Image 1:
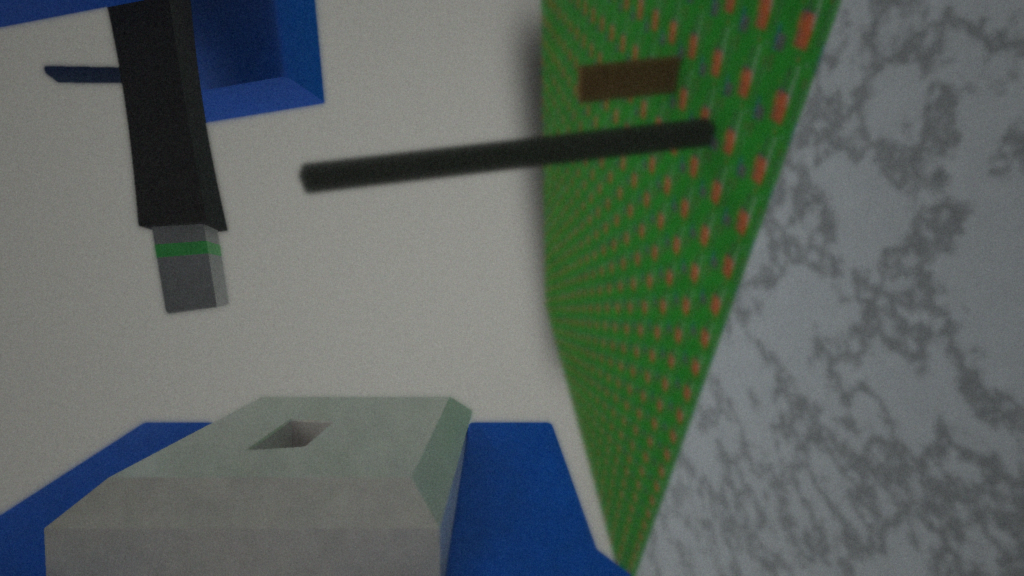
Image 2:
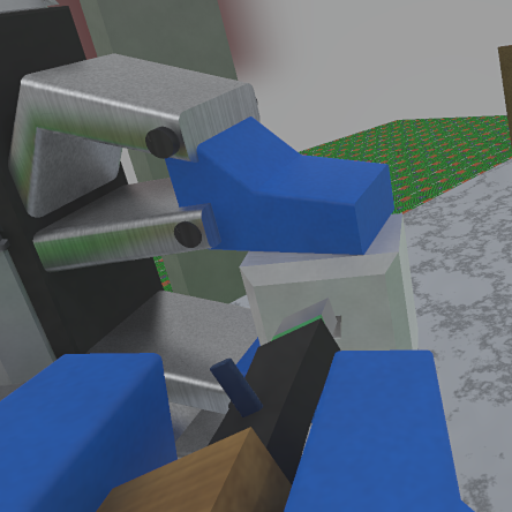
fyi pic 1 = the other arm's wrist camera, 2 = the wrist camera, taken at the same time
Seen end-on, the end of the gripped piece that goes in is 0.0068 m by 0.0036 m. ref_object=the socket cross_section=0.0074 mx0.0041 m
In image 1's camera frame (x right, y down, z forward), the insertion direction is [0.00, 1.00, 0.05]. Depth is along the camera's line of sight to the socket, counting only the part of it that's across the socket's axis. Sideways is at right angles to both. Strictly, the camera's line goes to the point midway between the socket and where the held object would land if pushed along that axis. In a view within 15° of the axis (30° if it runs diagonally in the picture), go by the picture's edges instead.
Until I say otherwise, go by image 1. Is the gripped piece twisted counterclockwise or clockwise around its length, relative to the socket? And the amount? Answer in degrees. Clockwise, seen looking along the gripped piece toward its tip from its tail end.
Counterclockwise, 21 deg

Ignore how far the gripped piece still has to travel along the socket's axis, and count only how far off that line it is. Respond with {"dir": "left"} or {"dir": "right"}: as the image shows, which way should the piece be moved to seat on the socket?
{"dir": "right"}

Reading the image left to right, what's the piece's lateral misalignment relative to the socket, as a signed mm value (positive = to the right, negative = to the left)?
-7.1 mm

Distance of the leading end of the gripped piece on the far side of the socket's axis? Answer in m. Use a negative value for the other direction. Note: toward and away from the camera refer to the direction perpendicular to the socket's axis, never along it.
0.0072

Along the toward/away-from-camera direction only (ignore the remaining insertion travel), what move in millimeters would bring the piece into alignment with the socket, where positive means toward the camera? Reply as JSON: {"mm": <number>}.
{"mm": 7.2}

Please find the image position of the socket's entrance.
[295, 433]

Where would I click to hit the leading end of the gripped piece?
[201, 309]

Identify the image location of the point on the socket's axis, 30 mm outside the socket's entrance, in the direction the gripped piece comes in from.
[287, 83]

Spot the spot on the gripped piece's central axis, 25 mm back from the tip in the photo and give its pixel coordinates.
[156, 32]

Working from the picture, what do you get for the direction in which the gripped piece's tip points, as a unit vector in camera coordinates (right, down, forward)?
[0.13, 0.99, 0.05]

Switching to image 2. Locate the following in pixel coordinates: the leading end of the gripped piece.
[313, 317]

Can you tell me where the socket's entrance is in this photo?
[319, 329]

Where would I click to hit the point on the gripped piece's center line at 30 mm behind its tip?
[230, 503]

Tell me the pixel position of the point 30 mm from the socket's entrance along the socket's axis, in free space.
[268, 504]

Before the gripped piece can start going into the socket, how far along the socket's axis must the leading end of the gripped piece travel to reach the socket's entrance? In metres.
0.0106 m

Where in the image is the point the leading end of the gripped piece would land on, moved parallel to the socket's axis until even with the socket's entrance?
[326, 275]

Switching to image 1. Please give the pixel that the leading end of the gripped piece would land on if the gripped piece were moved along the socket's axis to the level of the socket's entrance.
[204, 422]

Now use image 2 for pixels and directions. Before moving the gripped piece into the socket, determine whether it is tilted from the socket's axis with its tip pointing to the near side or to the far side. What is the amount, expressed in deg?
Far side, 6 deg
